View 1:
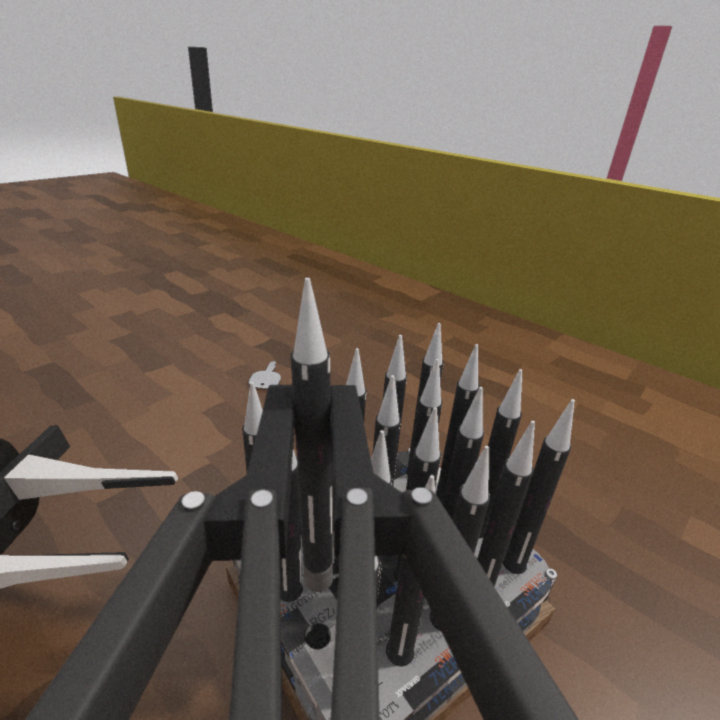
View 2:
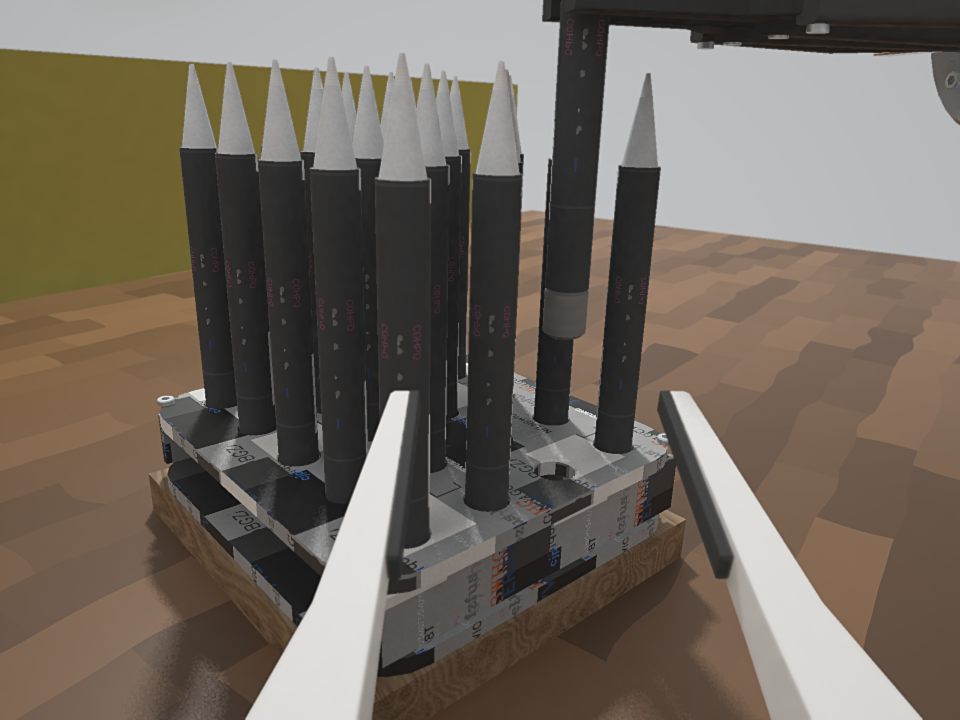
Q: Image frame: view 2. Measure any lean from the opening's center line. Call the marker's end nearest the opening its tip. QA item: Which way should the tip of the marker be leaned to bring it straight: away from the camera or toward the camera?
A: The tip should be leaned 1.8° toward the camera.
